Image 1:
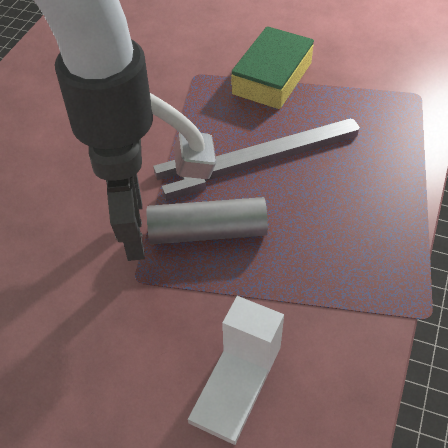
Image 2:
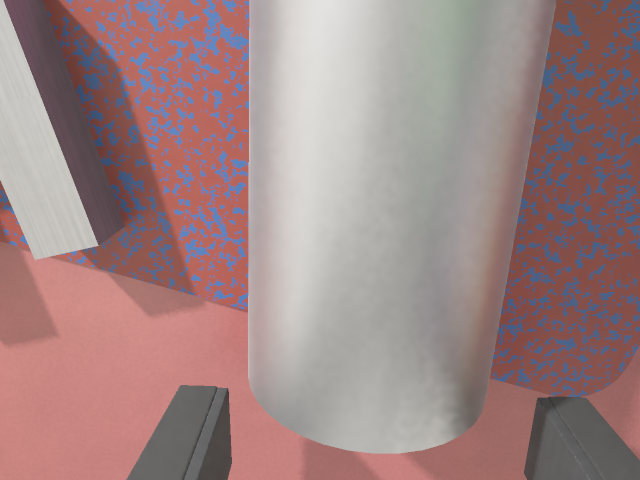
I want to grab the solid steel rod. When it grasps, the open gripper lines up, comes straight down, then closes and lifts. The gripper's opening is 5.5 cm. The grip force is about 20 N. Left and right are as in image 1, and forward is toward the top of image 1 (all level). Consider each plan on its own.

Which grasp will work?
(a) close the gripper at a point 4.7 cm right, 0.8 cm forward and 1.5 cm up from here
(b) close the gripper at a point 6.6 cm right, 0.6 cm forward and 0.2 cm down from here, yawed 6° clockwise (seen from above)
(b)

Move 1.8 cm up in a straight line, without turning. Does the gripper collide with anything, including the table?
No.

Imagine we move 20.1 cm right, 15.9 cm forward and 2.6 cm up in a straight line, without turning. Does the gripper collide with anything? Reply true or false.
true
